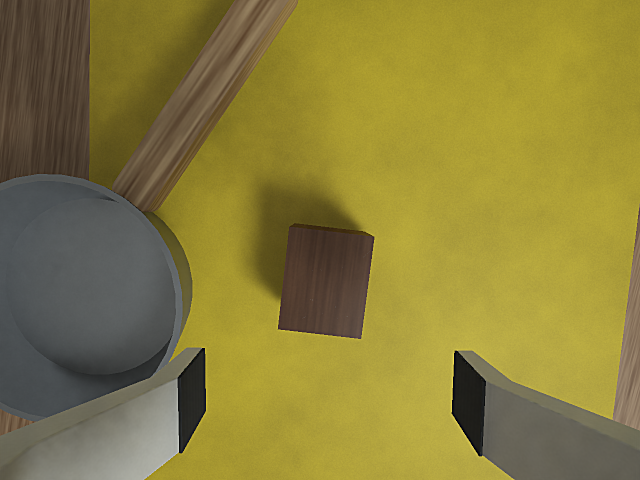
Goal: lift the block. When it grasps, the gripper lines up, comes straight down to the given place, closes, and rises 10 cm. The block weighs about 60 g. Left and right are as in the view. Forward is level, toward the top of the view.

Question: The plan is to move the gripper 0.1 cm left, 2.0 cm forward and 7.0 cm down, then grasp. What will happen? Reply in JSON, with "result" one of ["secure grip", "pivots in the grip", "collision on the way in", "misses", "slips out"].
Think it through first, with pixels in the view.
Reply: Open fingertips: (243, 282) and (406, 283)
Their height above the table: 3.9 cm
Way in: clear.
The fingers overlap it by 0.4 cm from their tips.
Width at the pads: 4.5 cm
Once gripped, the pads press on it about 5° from head-on.
Weight: about 60 g
Center of mass: (325, 276), 0.1 cm horizontally from the middle of where it's gripped
The pads can hold that.
Answer: {"result": "secure grip"}

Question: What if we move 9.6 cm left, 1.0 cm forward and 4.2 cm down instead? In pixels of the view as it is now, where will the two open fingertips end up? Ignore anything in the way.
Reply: (20, 315) and (208, 317)

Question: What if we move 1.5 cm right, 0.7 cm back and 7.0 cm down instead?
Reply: (273, 333) and (434, 334)

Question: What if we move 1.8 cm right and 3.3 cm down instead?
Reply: (270, 344) and (467, 346)

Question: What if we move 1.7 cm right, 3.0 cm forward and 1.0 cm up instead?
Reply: (249, 301) and (522, 304)

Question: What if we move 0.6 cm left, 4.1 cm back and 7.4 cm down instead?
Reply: (236, 390) and (392, 392)

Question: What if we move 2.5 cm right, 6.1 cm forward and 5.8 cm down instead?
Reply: (289, 202) and (466, 204)

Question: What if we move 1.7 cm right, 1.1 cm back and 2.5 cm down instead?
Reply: (264, 377) and (471, 379)
